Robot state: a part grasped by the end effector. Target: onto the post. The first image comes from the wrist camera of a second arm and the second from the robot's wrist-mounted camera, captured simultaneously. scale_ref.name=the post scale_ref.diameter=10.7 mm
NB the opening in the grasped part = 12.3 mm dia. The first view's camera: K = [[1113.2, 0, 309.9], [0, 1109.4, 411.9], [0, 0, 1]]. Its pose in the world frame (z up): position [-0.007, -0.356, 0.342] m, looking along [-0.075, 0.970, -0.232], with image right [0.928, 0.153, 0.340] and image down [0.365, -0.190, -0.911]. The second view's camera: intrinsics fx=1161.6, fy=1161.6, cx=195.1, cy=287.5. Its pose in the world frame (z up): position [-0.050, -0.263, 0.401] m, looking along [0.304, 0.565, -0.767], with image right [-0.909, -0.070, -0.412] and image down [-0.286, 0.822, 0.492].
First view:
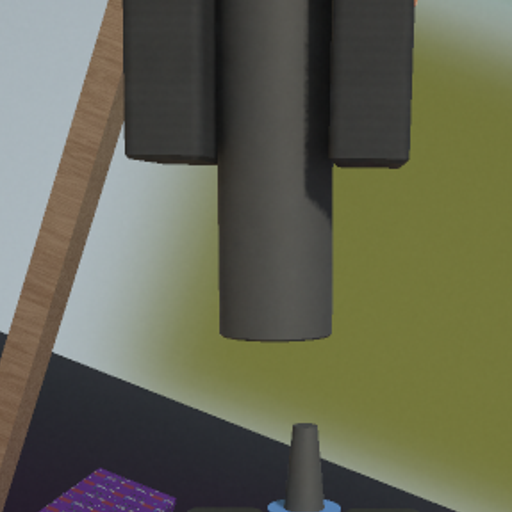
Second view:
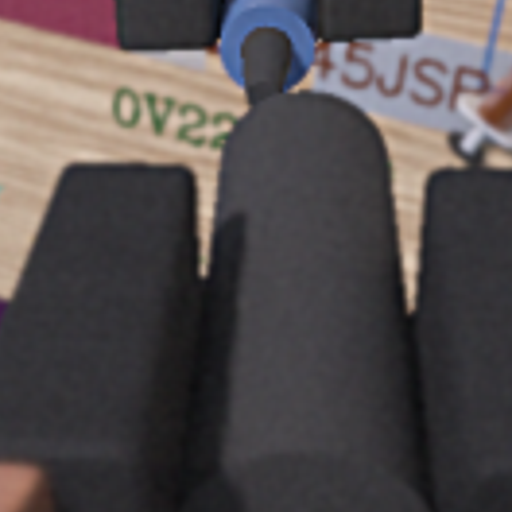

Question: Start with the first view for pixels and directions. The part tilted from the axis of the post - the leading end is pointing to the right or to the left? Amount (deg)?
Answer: right, 0.7°
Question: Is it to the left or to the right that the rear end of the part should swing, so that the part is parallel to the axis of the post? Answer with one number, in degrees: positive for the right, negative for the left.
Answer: 0.7
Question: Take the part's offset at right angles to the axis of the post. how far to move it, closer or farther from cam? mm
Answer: closer, 1 mm
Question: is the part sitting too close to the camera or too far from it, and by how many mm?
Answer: too far from the camera, 1 mm
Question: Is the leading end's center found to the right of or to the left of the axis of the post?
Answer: left
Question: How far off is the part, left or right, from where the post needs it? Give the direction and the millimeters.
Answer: 4 mm left
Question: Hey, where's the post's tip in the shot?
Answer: (305, 425)
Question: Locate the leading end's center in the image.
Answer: (275, 335)
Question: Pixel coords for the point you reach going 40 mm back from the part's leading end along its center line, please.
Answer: (274, 7)
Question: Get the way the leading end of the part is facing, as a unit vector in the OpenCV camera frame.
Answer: [0.00, 0.98, 0.19]
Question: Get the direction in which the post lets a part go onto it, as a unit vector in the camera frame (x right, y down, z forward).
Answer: [-0.01, 0.98, 0.19]
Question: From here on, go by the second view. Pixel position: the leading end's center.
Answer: (304, 166)
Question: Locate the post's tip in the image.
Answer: (262, 97)
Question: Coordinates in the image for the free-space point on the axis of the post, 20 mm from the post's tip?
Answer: (252, 205)
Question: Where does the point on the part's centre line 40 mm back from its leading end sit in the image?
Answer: (304, 502)
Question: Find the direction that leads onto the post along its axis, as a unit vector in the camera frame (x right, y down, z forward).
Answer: [0.09, -0.56, 0.82]
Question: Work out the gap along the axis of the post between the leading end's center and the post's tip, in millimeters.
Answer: 12 mm
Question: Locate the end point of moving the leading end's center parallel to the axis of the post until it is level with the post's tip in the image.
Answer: (305, 107)
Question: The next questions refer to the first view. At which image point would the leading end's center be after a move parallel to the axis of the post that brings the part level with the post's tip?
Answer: (275, 423)
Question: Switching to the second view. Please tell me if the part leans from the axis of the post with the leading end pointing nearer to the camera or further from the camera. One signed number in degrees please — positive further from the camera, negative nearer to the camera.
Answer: -0.1
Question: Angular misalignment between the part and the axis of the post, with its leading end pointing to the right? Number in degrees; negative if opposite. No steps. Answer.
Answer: -0.7
